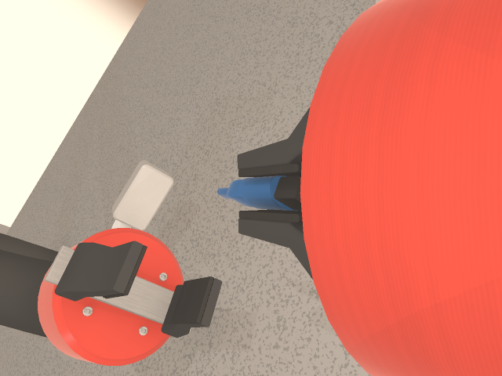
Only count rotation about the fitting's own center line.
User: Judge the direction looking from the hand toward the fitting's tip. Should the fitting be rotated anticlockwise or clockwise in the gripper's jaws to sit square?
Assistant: Anticlockwise
